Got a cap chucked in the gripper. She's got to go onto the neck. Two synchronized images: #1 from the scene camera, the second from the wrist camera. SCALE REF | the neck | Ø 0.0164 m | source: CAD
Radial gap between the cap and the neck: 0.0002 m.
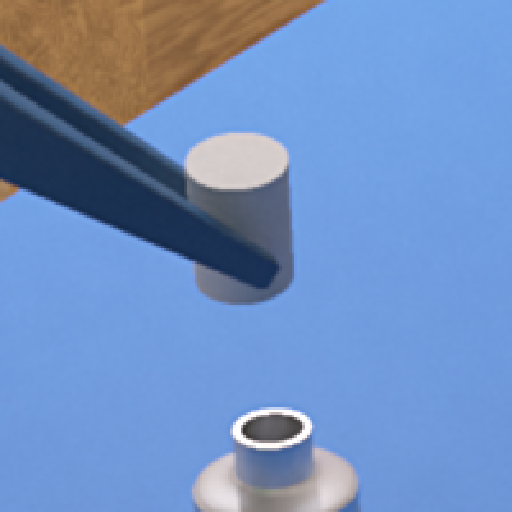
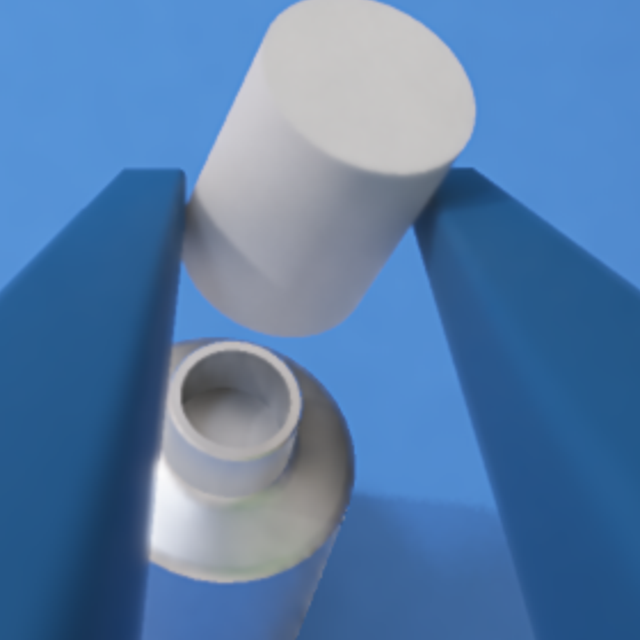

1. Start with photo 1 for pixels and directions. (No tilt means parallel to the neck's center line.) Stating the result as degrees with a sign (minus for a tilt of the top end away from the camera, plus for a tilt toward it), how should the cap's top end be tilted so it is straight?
-9.9°
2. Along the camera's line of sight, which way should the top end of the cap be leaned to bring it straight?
Away from the camera
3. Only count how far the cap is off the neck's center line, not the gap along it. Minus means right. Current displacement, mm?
3 mm
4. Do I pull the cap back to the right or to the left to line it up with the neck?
right
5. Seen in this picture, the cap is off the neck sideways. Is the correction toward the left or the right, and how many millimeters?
Toward the right, 3 mm
